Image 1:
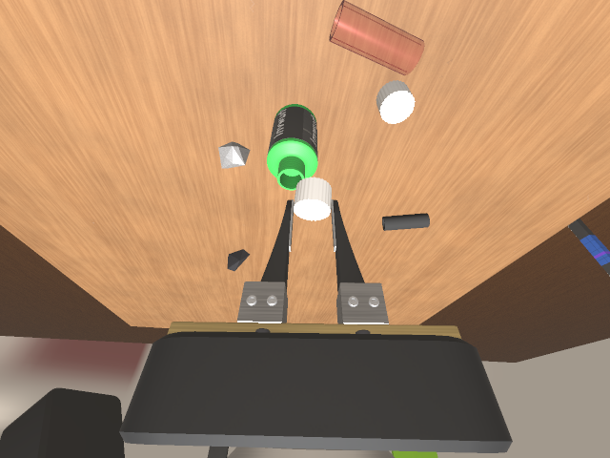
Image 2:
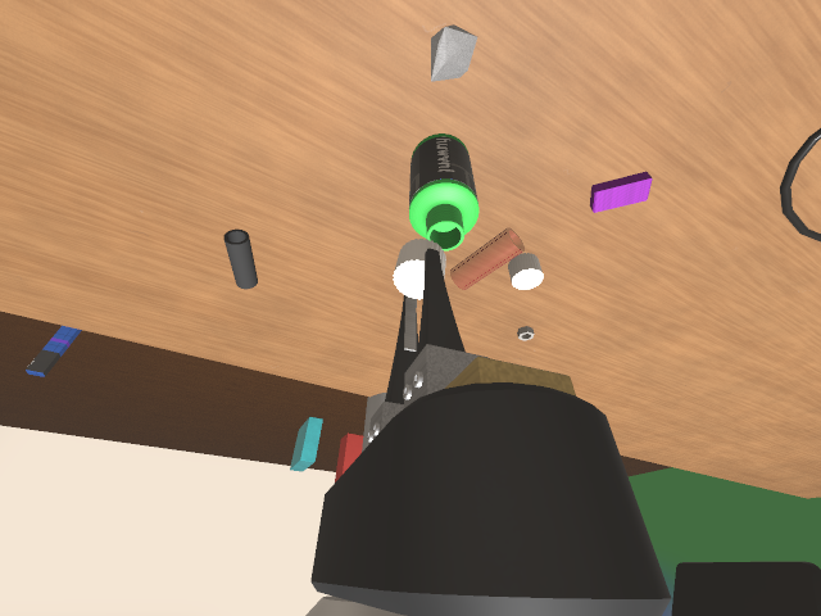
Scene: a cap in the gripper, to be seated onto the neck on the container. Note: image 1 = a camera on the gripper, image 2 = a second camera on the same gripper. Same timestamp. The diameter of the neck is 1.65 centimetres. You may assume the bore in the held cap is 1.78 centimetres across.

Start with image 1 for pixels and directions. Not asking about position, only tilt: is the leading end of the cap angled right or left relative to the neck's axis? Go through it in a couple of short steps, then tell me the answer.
Leading end at [313, 189]
10 mm back along its center line: [312, 202]
If it were straight, that would be at [313, 201]
The difference has a component of 1.1 px left
At about 1.71 px/mm, that's 1.1 / 1.71 = 0.6 mm
Its back end leans asin(0.6 / 10) = 3° that way, so its leading end points right
Answer: Right

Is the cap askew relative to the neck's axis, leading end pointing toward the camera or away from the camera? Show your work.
Leading end at [313, 189]
10 mm back along its center line: [312, 202]
If it were straight, that would be at [313, 201]
The difference has a component of 1.8 px away from the camera
At about 1.22 px/mm, that's 1.8 / 1.22 = 1.5 mm
Its back end leans asin(1.5 / 10) = 9° that way, so its leading end points toward the camera
Answer: Toward

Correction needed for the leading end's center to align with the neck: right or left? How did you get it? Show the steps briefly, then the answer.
Leading end at [313, 189], neck at [290, 180]
Gap along the axis ≈ 1.9 mm
Pushed straight on, it lands at [313, 187]
Its miss has a component of 23.2 px right
Scale that way ≈ 1.65 px/mm
Offset = 23.2 / 1.65 = 14.1 mm
Answer: Left

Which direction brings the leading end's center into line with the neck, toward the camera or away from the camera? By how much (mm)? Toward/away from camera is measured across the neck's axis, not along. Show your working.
Image 1: leading end at [313, 189], neck at [290, 180]
Image 2: leading end at [422, 258], neck at [445, 237]
Let g be the gap along the axis, d the offset away from image 1's camera, and s the offset to the right in image 1
s ≈ 14.1 mm
In image 1 it looks 4.0 mm out along the axis: 0.65 g + 0.76 d - 0.05 s = 4.0
In image 2 it looks 8.7 mm out along the axis: 0.64 g - 0.4 d + 0.66 s = 8.7
Solving: g = 1.9 mm, d = 4.6 mm
Answer: 4.6 mm toward
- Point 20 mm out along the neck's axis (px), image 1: [288, 204]
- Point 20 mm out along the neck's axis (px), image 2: [447, 269]
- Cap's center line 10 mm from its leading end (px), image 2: [419, 272]
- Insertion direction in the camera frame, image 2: [0.02, -0.77, 0.64]
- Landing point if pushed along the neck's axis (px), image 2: [422, 255]

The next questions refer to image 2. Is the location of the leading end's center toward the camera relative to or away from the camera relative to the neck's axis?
Away

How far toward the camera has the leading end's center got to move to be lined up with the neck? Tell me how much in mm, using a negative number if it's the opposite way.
+10.3
